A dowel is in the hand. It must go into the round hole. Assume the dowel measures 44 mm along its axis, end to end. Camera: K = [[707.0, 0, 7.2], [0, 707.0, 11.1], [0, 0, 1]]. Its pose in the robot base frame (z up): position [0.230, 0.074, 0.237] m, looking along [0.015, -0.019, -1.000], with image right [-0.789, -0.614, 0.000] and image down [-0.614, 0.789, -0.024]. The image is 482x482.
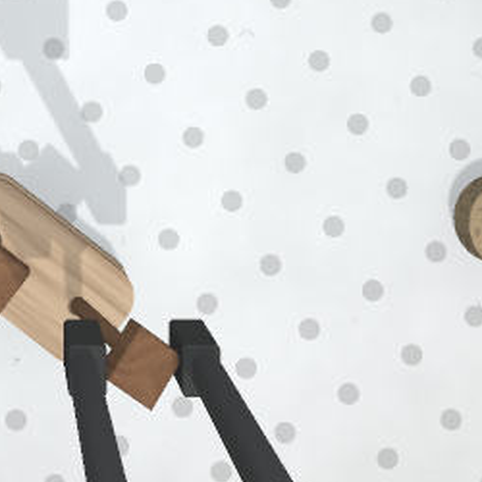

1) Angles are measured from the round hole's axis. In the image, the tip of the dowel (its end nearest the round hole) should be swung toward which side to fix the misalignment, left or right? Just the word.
right
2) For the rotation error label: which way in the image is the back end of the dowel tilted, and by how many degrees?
Right, 17°
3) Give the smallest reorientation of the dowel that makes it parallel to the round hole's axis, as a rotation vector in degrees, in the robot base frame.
[-11, 14, 0]
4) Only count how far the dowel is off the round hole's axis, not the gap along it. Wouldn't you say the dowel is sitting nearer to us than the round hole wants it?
Yes
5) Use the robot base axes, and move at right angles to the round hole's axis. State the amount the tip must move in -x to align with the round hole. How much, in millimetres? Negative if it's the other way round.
+1
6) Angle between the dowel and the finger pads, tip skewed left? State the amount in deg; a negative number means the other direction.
+17
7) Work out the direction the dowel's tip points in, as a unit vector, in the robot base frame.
[0.23, 0.19, -0.95]
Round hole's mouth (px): [77, 306]
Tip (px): [77, 304]
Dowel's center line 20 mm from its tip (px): [105, 330]
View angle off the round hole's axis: 22°
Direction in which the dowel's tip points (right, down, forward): [-0.30, 0.03, 0.95]
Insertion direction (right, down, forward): [0.00, 0.02, 1.00]
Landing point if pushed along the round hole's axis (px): [76, 301]
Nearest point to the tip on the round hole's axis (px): [77, 309]
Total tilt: 17°
